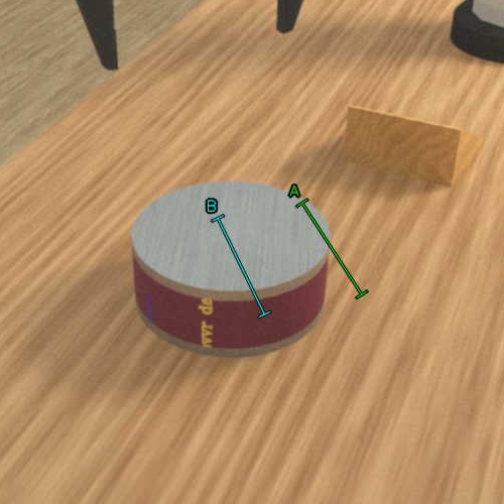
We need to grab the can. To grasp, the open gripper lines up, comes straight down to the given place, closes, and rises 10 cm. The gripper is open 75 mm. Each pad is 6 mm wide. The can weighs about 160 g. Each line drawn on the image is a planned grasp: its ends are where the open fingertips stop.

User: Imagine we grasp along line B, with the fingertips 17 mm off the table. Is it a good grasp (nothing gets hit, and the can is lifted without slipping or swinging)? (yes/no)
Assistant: no
